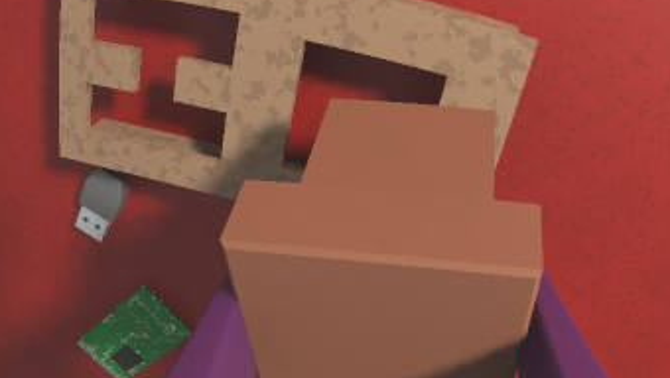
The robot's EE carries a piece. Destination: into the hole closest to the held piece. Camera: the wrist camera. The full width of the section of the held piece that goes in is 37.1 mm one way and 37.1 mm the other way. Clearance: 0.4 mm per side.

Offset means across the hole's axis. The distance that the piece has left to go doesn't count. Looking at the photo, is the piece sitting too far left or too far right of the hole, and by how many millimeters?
Too far right, 15.9 mm

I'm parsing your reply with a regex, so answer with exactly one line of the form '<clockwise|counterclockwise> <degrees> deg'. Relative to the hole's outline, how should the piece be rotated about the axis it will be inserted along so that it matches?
clockwise 11 deg

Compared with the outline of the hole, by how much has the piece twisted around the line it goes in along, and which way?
Anticlockwise, 11°.

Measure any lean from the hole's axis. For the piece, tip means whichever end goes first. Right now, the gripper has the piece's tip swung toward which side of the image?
Left

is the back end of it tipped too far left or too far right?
right

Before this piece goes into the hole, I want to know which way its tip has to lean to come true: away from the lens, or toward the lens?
Away from the lens
